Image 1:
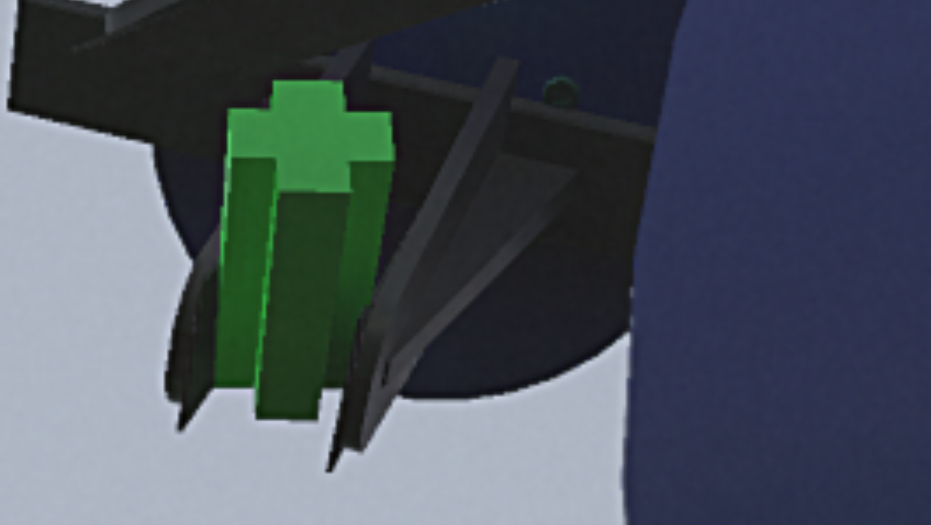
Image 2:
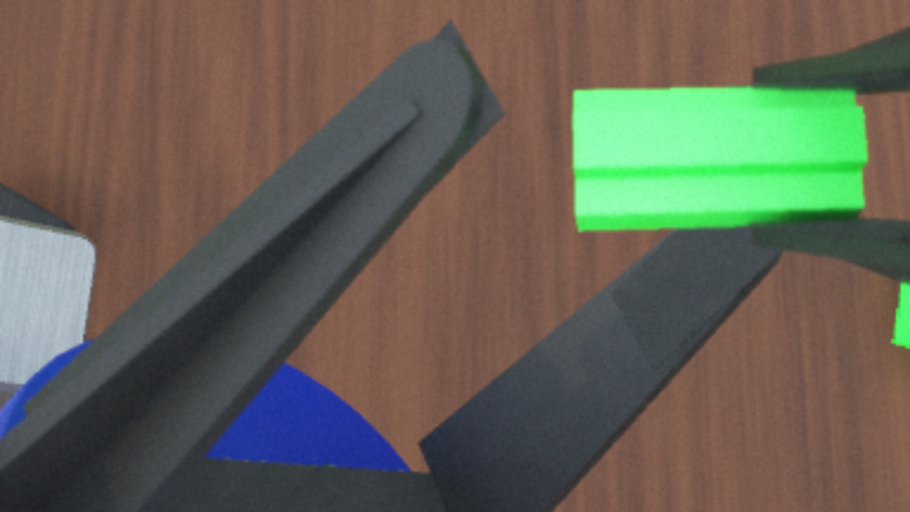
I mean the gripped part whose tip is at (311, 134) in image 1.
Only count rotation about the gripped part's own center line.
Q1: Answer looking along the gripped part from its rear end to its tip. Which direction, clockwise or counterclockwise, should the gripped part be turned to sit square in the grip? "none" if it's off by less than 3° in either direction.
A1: counterclockwise
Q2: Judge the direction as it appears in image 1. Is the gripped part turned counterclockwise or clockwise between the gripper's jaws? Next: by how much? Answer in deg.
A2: 18° counterclockwise
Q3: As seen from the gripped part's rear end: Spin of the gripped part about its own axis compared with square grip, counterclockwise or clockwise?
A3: clockwise
